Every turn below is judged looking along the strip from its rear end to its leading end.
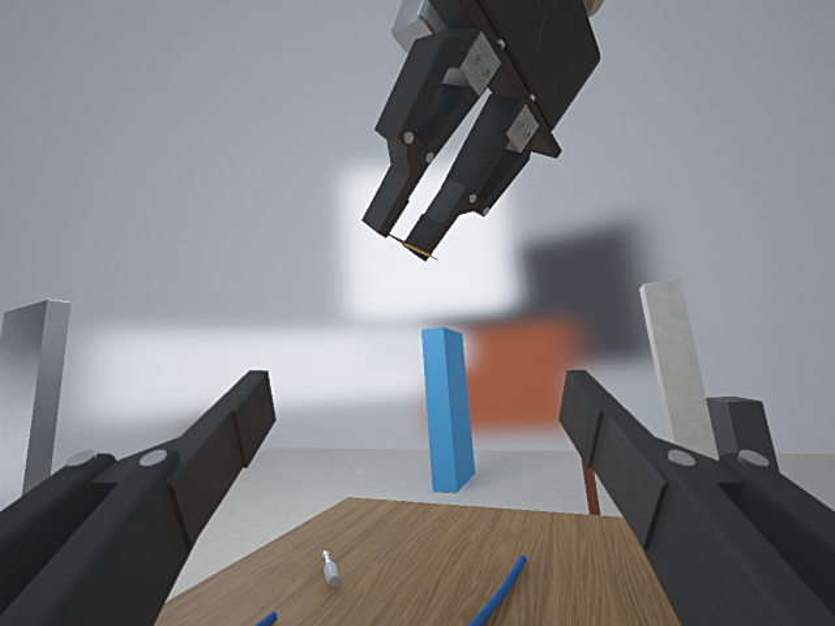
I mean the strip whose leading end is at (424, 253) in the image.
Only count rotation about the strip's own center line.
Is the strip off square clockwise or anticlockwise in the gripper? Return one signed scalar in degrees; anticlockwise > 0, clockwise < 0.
-5
